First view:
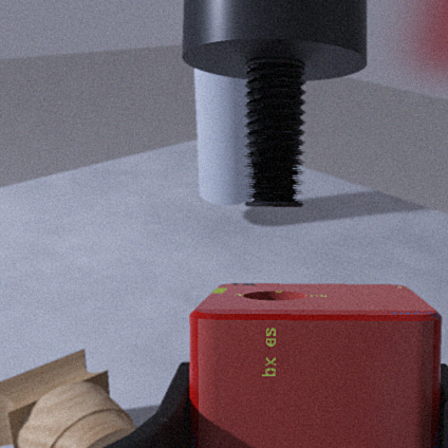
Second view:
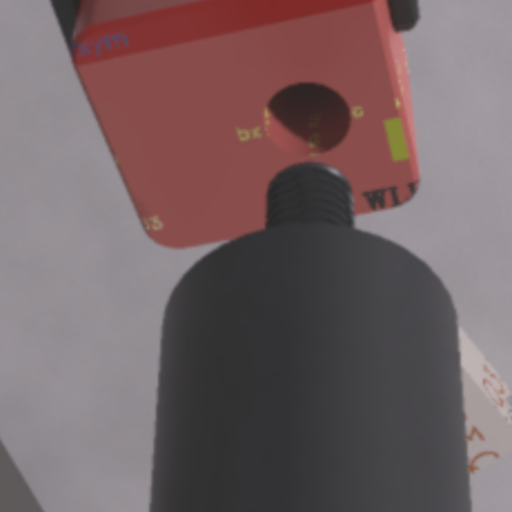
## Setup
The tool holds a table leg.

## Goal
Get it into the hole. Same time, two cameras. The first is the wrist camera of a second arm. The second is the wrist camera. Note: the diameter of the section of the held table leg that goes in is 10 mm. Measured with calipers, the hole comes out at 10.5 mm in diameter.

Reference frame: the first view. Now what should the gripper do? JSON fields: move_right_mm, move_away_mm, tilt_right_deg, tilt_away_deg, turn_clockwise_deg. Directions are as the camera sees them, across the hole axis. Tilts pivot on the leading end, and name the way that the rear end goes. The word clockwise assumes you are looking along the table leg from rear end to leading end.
{"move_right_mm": 0.2, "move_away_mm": -0.1, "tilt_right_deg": 0, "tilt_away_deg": 0, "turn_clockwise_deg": 0}
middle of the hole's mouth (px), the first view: (274, 295)
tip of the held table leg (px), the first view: (274, 206)
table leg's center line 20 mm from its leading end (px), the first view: (275, 81)
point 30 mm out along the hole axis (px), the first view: (275, 110)
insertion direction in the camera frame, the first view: [-0.01, 1.00, 0.08]
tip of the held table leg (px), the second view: (309, 195)
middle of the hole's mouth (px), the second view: (307, 119)
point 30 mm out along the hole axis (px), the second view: (309, 287)
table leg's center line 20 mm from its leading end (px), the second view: (310, 318)
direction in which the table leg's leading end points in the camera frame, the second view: [-0.02, -0.71, 0.71]
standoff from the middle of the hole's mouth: 0.0146 m
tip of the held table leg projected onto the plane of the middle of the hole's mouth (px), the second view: (309, 119)
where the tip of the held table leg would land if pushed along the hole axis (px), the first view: (273, 295)
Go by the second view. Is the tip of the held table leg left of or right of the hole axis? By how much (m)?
0.0002 m right
